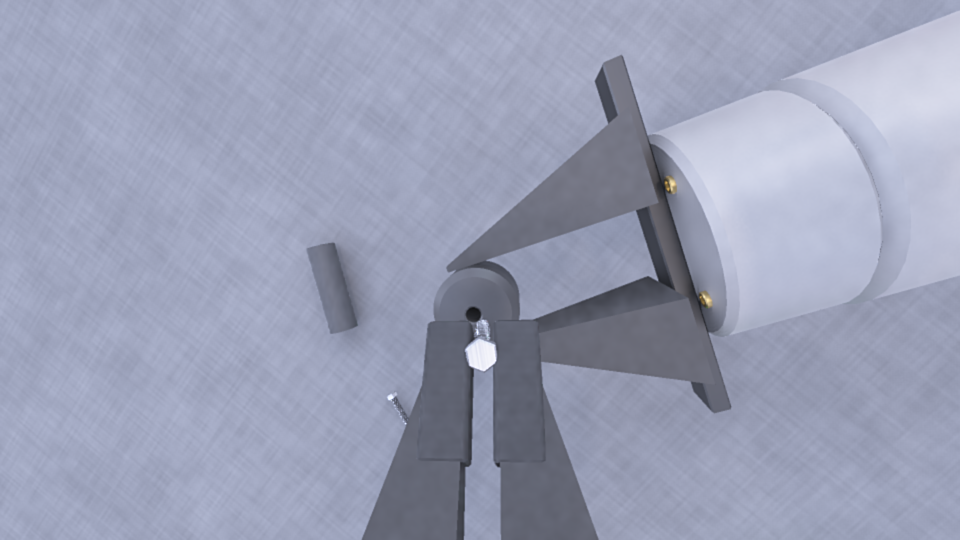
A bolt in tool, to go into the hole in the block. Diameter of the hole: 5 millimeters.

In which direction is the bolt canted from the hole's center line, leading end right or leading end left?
Left
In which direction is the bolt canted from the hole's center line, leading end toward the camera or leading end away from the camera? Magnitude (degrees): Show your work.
If it were straight, the bolt would be seen about 17° from end-on
It's seen about 12° from end-on
Its tail end leans 17 - 12 = 5° toward the camera, so its leading end points away from the camera
Answer: Away, 5°
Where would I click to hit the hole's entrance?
[473, 315]
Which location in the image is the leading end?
[482, 326]
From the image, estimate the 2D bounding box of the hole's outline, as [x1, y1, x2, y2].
[465, 307, 481, 322]
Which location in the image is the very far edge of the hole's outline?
[470, 322]
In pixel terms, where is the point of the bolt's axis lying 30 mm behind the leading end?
[481, 356]
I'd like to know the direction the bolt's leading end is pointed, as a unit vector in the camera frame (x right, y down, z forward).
[0.03, -0.07, 1.00]
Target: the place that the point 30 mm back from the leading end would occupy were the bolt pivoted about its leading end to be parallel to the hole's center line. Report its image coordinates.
[470, 367]
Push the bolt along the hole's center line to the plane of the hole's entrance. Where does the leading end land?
[485, 316]
